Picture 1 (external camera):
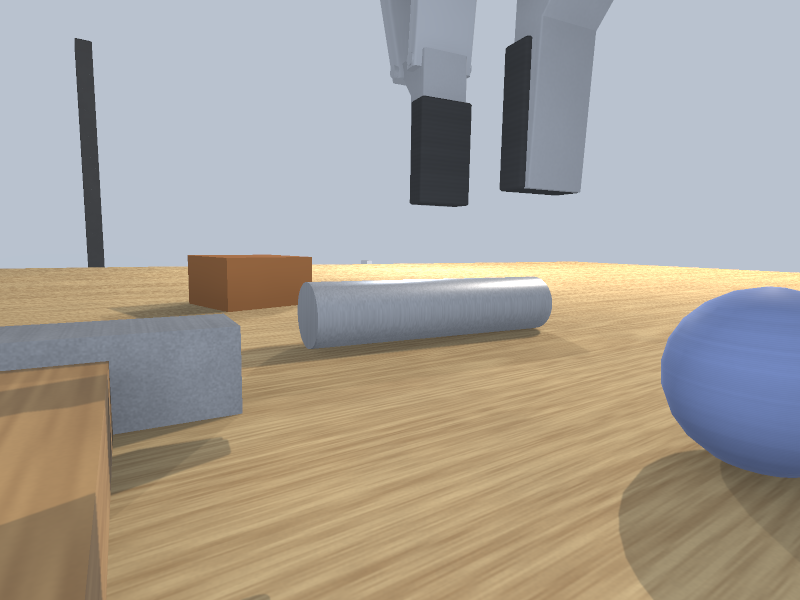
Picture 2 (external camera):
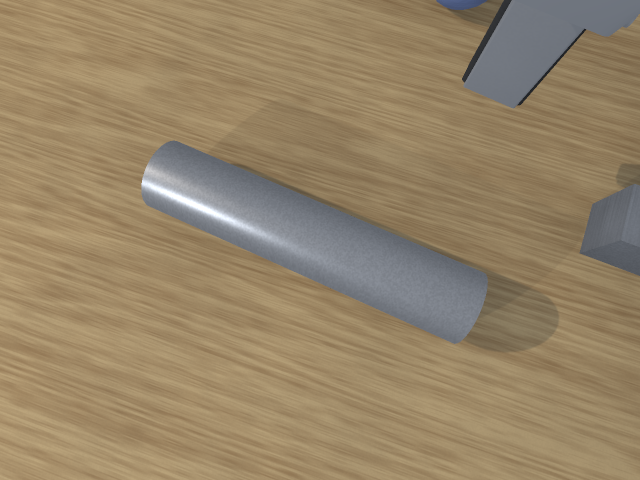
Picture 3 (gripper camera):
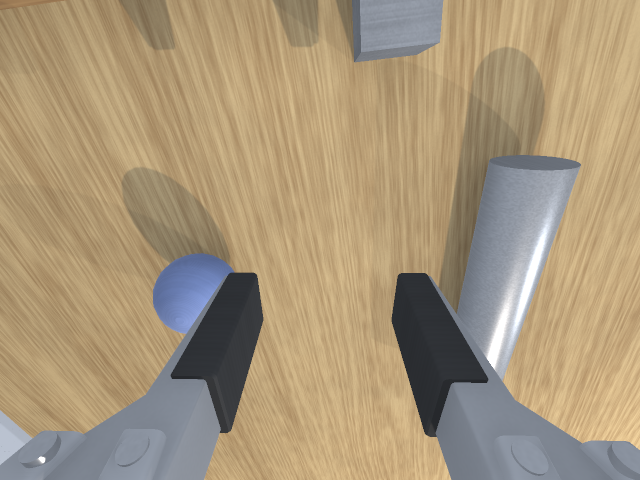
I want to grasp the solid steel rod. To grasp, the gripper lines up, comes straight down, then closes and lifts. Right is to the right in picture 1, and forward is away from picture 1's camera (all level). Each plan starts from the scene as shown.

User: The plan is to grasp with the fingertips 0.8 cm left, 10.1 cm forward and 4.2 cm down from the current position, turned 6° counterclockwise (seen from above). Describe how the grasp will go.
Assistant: It slips out of the fingers as they lift.

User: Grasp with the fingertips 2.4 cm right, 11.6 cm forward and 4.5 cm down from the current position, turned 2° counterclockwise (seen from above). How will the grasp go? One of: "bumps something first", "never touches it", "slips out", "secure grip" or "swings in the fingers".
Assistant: slips out

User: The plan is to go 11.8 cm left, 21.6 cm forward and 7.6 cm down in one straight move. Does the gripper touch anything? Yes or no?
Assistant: Yes
